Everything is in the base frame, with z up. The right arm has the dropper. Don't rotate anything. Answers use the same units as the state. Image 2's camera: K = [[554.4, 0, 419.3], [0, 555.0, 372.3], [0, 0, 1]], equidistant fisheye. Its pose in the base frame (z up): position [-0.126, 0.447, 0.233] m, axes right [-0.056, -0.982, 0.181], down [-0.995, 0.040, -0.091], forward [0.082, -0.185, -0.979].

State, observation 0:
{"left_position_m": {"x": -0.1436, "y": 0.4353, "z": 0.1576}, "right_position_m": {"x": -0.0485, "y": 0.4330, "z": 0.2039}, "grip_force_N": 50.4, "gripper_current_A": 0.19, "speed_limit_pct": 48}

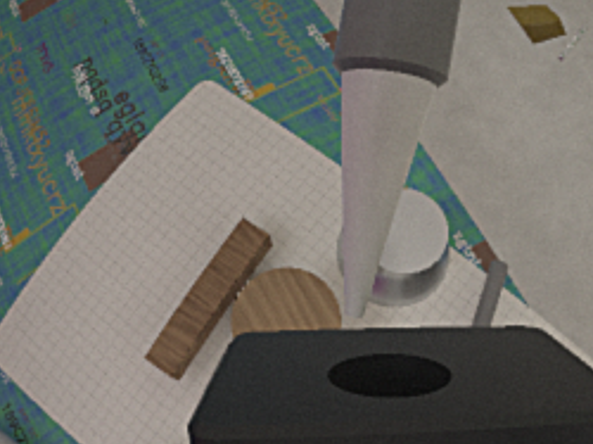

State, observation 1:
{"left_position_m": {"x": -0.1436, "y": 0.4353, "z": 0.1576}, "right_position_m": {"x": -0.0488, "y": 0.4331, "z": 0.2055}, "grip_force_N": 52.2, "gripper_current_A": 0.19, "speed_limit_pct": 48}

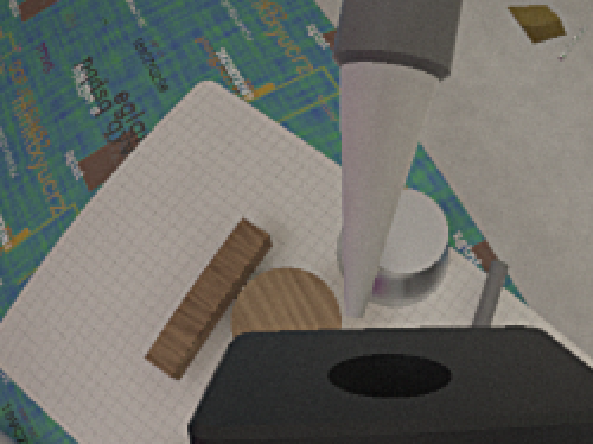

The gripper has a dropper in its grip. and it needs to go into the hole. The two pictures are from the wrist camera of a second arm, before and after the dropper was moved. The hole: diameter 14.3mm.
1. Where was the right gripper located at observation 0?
{"x": -0.0485, "y": 0.4330, "z": 0.2039}
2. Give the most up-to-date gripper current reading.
0.19 A
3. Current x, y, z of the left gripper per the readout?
{"x": -0.1436, "y": 0.4353, "z": 0.1576}
